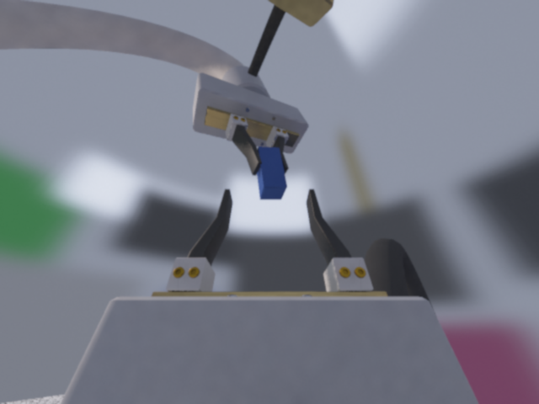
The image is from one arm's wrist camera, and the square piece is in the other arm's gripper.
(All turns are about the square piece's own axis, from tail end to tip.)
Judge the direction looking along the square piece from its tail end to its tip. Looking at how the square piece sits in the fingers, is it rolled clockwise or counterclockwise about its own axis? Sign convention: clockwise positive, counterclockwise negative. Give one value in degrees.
15

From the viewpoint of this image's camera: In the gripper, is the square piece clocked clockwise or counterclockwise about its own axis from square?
Counterclockwise

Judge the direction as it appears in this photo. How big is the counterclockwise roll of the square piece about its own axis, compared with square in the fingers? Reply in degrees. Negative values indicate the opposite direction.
15
